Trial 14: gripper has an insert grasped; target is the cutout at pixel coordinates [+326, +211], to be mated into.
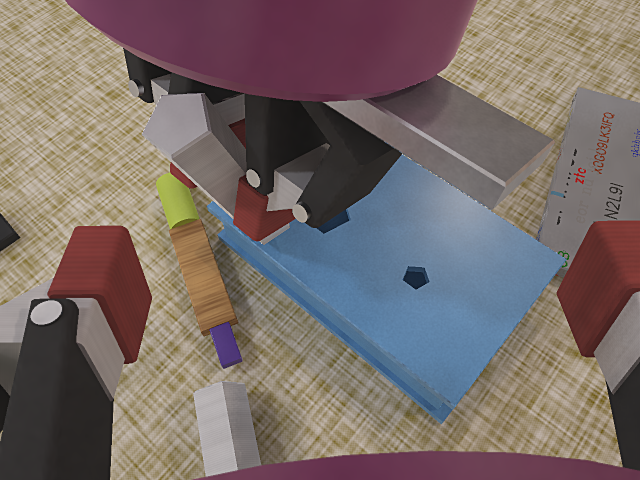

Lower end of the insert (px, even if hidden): [267, 220]
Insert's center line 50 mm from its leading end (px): [207, 154]
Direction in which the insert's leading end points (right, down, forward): [0.20, 0.29, 0.94]

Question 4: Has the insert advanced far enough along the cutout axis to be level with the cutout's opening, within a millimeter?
No
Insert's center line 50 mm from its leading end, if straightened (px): [244, 115]
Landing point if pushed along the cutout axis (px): [269, 231]
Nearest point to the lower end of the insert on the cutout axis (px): [326, 200]

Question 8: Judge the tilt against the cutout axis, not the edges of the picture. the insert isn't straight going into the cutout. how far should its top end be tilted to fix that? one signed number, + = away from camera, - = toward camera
+12°

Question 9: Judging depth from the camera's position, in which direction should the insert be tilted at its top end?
Away from the camera's position

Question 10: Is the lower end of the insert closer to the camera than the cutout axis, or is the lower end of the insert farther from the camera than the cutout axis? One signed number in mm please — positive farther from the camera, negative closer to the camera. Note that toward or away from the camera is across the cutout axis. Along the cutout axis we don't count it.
-5

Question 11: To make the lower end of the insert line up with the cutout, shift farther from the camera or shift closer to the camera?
Farther

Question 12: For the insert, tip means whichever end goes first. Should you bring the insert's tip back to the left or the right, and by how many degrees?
The left, 12°

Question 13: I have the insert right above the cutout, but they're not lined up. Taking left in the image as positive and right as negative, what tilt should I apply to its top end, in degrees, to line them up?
-12°

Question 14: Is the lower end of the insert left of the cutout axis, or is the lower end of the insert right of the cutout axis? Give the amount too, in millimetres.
Left, 20 mm

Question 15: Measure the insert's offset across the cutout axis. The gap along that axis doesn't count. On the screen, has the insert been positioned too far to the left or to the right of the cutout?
It has been positioned too far to the left.
